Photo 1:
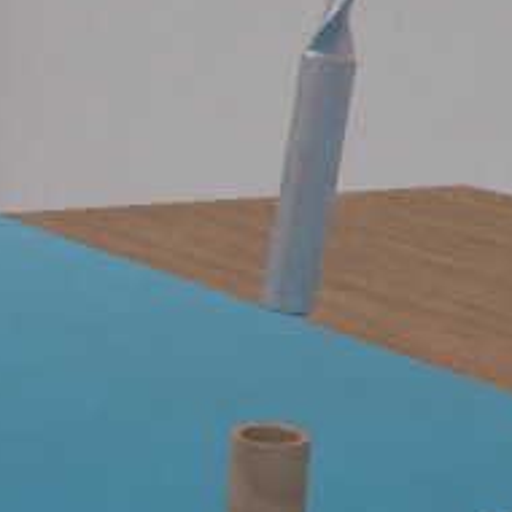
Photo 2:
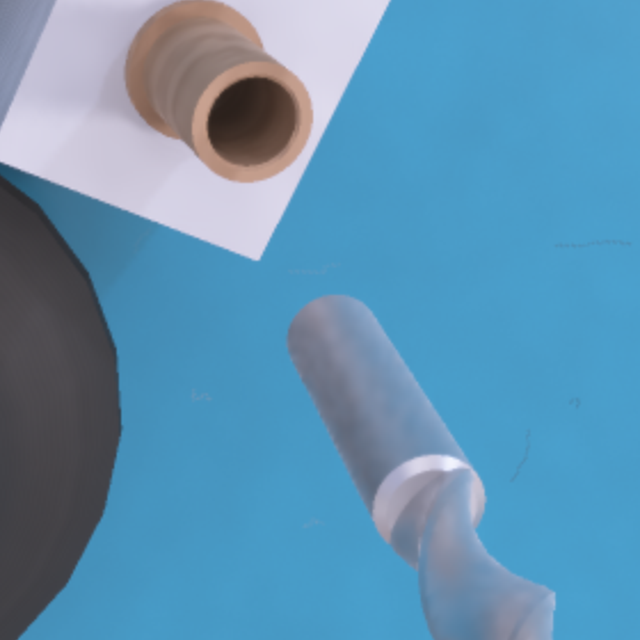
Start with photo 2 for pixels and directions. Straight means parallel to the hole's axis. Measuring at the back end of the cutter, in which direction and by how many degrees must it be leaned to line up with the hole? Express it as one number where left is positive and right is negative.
-6°
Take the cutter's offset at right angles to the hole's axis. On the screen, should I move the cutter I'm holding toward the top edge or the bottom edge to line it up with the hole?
top
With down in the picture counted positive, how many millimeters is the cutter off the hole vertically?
22 mm
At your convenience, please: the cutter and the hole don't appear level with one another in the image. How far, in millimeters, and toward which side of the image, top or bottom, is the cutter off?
Toward the bottom, 22 mm
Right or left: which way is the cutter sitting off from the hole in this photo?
right
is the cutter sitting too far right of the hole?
yes
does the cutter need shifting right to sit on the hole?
no
